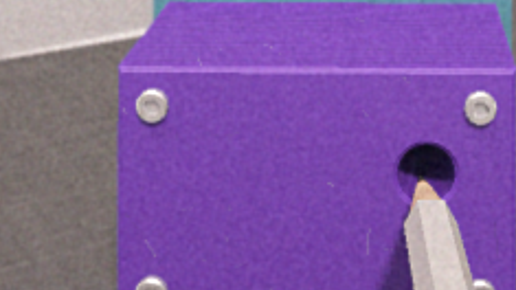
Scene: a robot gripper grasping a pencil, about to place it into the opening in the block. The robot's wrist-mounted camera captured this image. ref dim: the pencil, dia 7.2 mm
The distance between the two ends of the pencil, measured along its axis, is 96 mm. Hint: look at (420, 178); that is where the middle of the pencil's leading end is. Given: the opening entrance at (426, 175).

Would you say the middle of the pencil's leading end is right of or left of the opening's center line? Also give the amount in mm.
Left, 0.8 mm
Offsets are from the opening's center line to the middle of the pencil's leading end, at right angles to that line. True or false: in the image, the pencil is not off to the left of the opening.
False
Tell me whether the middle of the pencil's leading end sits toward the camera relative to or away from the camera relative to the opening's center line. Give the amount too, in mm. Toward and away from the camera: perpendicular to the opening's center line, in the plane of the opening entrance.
Toward, 0.1 mm
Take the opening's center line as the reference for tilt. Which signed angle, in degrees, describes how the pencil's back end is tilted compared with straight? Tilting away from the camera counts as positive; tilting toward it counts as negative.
-2.5°
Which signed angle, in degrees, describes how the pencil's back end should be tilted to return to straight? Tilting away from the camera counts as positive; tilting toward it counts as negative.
+2.5°
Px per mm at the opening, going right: 6.7
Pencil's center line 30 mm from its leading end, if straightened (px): (424, 275)
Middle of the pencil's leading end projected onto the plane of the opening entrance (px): (420, 175)
